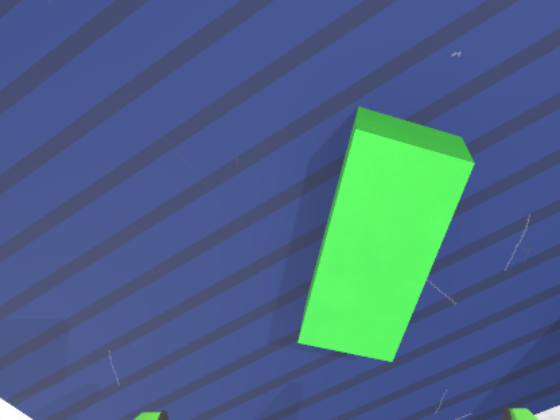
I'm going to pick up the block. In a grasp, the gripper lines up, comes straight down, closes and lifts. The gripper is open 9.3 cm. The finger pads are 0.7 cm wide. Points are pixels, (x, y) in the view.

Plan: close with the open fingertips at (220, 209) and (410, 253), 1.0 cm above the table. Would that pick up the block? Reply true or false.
false
